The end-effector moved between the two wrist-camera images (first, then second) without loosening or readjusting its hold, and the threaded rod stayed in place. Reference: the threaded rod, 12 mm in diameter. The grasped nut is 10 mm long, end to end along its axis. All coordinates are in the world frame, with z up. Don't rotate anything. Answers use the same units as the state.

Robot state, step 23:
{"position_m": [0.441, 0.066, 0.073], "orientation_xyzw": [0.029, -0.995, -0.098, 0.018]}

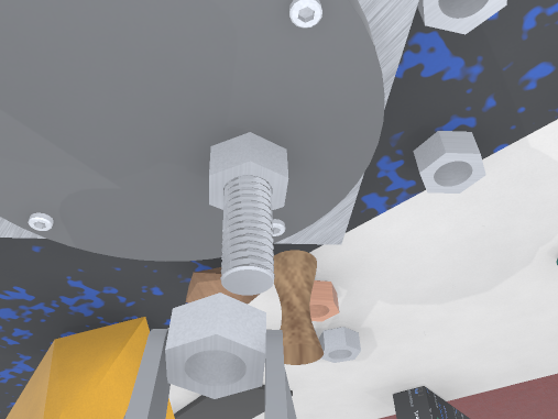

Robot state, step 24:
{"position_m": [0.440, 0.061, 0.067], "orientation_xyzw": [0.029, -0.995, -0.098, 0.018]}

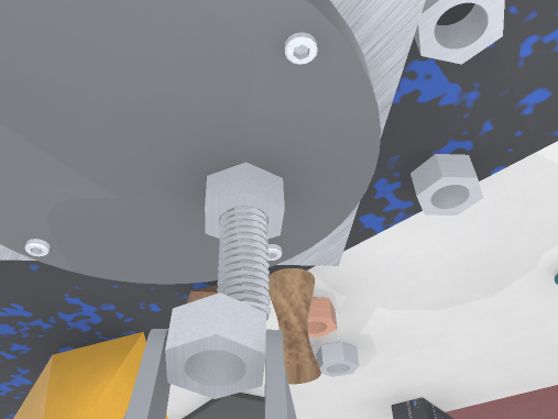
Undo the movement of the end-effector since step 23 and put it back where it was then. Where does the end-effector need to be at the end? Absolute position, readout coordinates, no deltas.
[0.441, 0.066, 0.073]
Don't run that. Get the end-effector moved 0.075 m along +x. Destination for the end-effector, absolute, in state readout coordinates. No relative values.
[0.515, 0.061, 0.067]
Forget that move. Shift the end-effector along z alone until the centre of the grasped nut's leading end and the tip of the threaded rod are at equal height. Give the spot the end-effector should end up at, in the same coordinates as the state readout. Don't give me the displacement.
[0.440, 0.061, 0.065]
